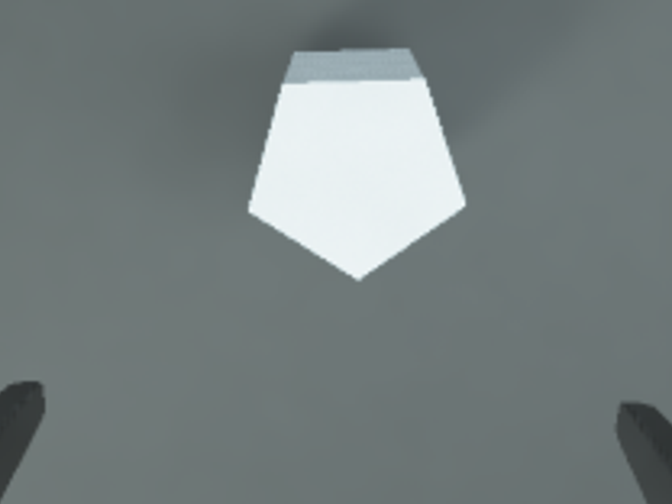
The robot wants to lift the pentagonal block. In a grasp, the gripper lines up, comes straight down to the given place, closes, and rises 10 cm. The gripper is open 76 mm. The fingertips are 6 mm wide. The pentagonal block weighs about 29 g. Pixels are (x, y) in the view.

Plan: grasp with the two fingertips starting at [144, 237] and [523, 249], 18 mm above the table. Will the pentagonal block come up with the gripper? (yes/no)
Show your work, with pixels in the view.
Way in: clear.
The fingers overlap it by 15 mm from their tips.
They meet a corner or a slope.
That's too steep for friction to hold.
Answer: no
